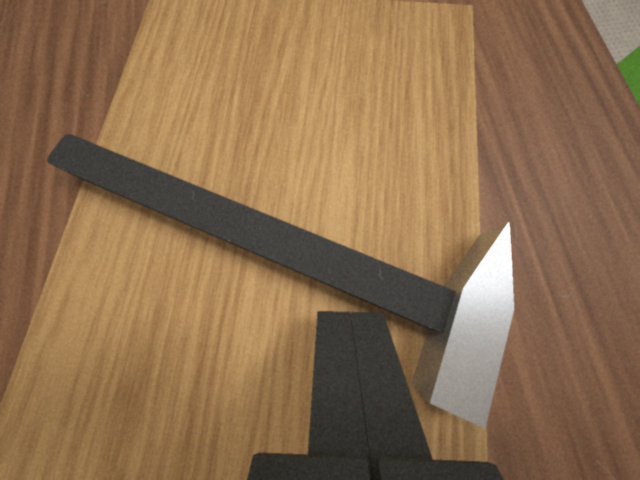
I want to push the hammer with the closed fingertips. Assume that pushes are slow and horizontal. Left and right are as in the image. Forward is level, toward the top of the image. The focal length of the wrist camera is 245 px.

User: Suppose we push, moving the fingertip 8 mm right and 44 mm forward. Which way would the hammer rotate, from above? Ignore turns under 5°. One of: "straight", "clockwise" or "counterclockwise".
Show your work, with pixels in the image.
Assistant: The push goes from (348, 327) to (363, 227).
In the image, it goes mostly up.
The center of mass is at (428, 310).
The push's line passes left of the center of mass.
Pushing up, left of the center of mass, turns it clockwise.
Answer: clockwise

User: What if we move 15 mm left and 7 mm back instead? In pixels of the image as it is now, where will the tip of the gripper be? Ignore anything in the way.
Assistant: (314, 344)
